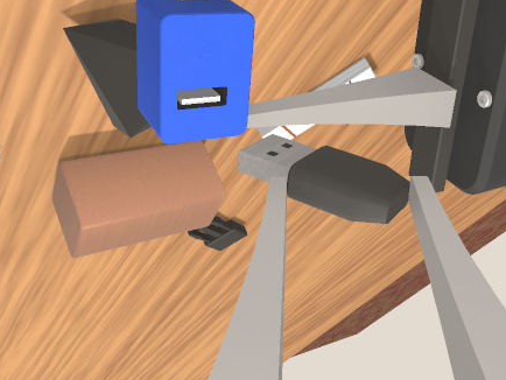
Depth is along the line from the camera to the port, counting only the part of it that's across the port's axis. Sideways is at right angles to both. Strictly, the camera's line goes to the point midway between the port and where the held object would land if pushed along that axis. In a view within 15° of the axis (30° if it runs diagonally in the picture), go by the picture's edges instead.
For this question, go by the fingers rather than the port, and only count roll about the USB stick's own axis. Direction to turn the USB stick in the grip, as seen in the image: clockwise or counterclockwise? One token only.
counterclockwise
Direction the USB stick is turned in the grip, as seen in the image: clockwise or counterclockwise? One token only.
clockwise
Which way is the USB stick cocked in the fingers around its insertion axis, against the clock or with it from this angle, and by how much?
With the clock, 13°
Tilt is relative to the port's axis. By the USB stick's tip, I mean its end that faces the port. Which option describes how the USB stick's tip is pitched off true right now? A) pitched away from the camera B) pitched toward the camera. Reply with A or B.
B
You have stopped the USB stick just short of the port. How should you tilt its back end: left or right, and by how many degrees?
Left, 23°
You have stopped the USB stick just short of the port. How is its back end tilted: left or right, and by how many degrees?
Right, 23°
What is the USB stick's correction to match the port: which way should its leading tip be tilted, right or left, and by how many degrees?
Right, 23 degrees
